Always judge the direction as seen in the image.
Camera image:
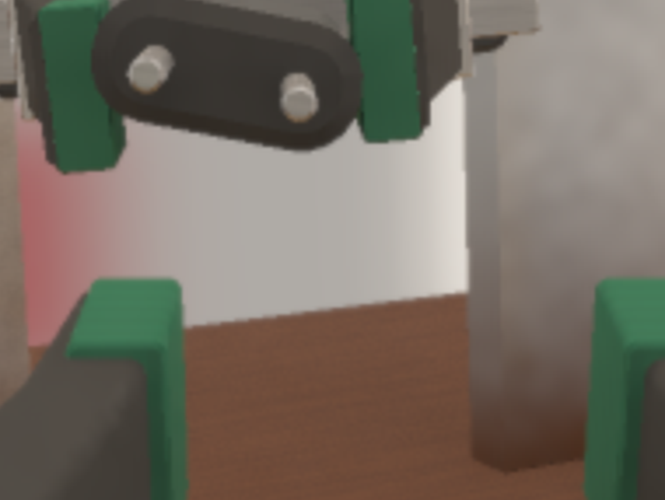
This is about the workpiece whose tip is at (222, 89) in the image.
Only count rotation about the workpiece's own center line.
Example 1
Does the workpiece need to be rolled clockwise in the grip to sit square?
no
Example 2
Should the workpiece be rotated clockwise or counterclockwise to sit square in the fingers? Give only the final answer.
counterclockwise
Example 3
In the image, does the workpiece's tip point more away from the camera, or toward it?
toward
